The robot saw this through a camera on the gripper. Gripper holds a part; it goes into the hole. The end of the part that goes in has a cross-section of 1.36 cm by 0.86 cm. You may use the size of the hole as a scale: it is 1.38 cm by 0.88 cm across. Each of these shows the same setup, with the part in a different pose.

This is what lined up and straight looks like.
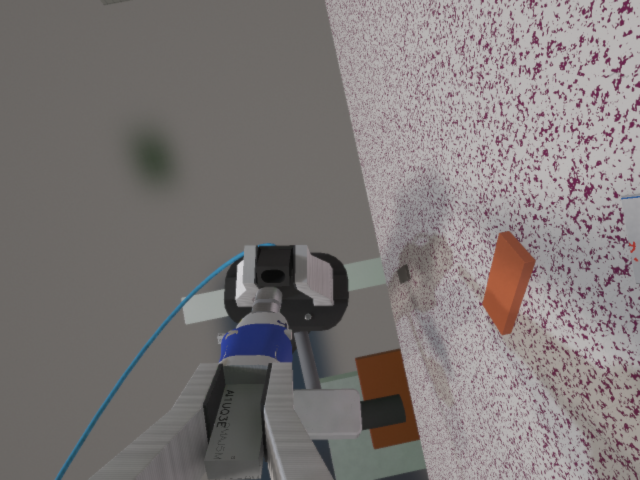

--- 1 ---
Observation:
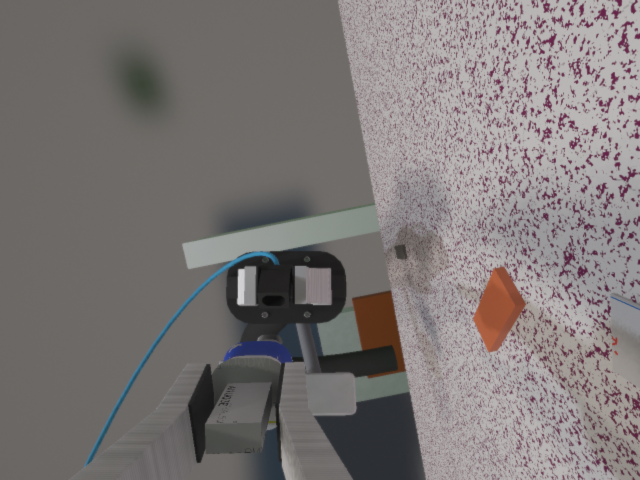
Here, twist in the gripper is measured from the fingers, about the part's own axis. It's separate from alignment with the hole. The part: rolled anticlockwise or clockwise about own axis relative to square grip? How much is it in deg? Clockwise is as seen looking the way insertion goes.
0 deg
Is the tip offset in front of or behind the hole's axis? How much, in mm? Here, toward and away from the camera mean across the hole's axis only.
5.8 mm behind
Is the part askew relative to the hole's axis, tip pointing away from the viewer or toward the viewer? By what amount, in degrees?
35 deg away
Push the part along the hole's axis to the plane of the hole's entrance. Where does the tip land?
[274, 307]
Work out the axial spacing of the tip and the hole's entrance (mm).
24.1

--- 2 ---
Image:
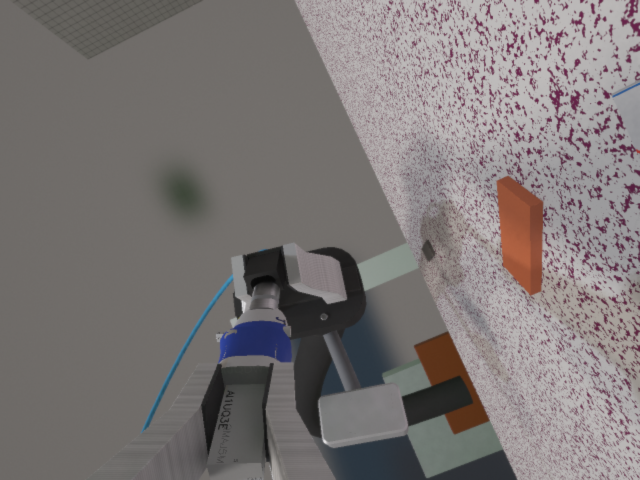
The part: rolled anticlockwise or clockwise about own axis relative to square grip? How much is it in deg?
0 deg
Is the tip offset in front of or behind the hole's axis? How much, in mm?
0.2 mm behind
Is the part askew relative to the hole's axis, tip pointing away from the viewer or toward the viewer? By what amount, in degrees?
2 deg toward
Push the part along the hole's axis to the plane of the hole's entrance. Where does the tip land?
[268, 284]
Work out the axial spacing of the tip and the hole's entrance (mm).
1.9
